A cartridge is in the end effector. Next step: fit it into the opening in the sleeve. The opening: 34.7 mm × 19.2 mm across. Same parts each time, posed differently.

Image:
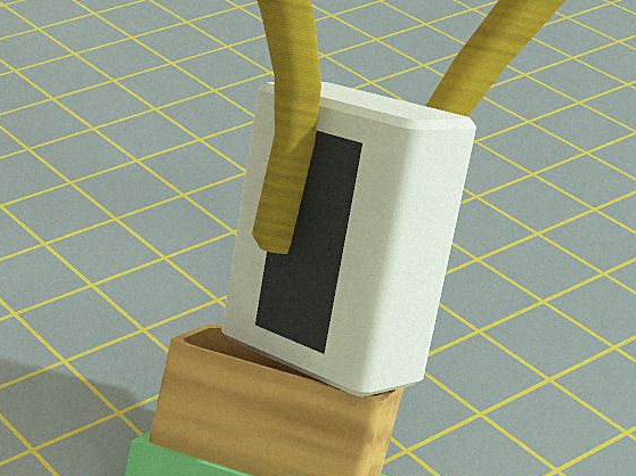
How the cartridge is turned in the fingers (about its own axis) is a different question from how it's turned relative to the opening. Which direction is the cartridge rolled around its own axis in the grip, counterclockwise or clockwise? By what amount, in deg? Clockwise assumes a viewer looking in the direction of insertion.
Counterclockwise, 15 deg

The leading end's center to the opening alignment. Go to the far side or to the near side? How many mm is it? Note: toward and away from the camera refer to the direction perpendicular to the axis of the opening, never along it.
Far side, 0.5 mm

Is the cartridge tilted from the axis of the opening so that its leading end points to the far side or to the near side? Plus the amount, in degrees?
Far side, 6 deg

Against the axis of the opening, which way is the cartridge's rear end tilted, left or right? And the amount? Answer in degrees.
Left, 4 deg

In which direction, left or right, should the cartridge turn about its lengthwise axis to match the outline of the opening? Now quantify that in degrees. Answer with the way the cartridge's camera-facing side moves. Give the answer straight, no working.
Right, 25 deg
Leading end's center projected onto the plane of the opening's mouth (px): [317, 366]

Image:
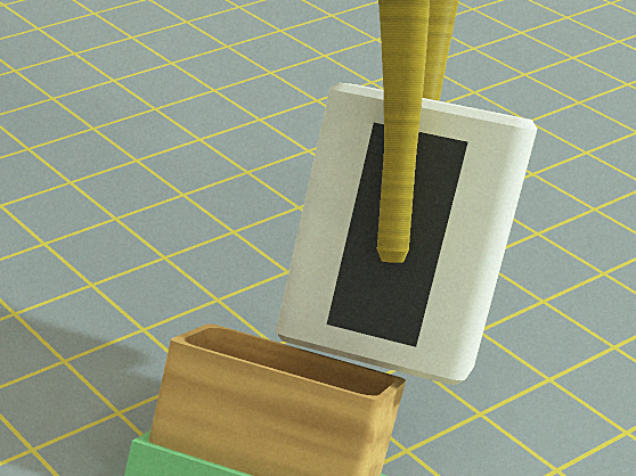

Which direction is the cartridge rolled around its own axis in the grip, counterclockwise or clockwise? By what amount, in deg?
Clockwise, 2 deg

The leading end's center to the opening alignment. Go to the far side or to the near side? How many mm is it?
Near side, 7.3 mm

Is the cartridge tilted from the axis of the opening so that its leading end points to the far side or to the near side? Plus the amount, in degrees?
0 deg

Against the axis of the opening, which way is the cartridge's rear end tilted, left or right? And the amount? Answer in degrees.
Left, 1 deg

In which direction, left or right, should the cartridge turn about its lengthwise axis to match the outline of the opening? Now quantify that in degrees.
Left, 2 deg
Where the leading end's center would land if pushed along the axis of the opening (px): [369, 369]

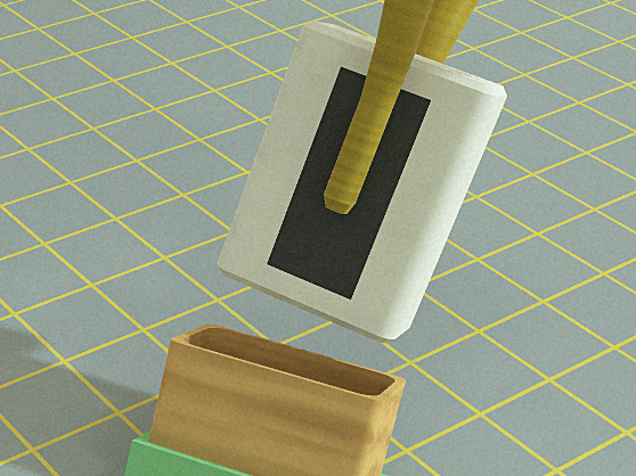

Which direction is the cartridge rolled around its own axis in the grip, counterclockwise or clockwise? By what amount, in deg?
0 deg

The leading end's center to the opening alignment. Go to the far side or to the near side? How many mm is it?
Near side, 6.1 mm

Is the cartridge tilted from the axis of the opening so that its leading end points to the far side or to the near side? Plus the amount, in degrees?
Far side, 3 deg

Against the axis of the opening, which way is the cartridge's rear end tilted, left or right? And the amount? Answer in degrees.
Right, 7 deg

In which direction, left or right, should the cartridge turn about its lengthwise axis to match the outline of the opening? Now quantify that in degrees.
0 deg
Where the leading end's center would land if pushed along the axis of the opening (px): [298, 354]

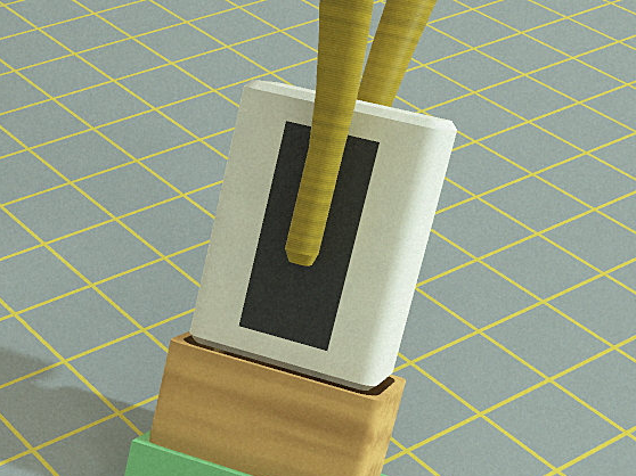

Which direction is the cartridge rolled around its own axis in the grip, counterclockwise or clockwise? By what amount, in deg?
0 deg

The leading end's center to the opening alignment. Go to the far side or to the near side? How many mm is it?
0.0 mm

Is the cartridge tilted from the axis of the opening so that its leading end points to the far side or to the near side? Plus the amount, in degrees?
0 deg

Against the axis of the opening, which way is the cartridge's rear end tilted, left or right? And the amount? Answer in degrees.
0 deg

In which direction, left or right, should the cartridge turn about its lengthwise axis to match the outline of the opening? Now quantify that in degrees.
0 deg
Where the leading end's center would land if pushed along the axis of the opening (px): [289, 359]

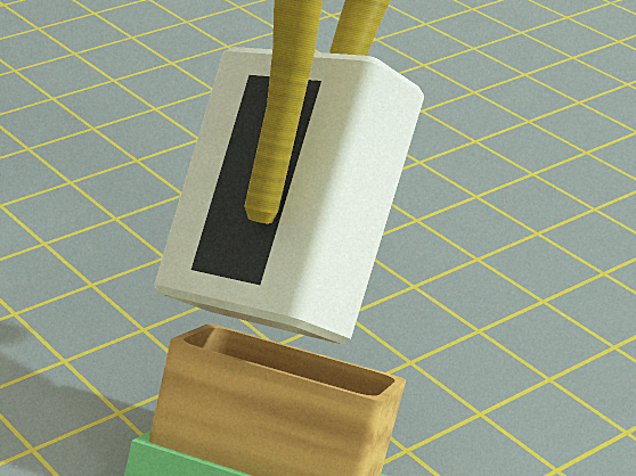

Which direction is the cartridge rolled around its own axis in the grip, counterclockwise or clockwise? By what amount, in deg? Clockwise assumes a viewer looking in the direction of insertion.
Clockwise, 25 deg

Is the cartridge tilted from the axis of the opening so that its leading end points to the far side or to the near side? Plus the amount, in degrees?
Near side, 14 deg

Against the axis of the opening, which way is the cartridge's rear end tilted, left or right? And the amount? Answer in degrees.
Right, 3 deg

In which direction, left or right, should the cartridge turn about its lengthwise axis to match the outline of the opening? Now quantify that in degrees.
Right, 25 deg
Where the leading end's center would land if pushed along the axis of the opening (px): [240, 349]
